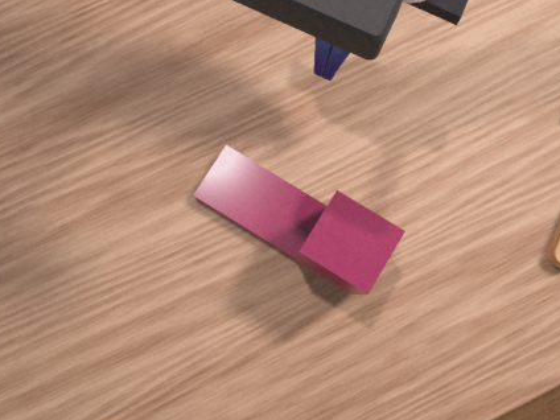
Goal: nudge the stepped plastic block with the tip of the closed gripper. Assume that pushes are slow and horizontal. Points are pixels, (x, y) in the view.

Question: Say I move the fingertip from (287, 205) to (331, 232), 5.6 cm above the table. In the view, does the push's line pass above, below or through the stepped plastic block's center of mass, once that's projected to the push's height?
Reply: Through it

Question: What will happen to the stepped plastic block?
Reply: It slides along with almost no turn.
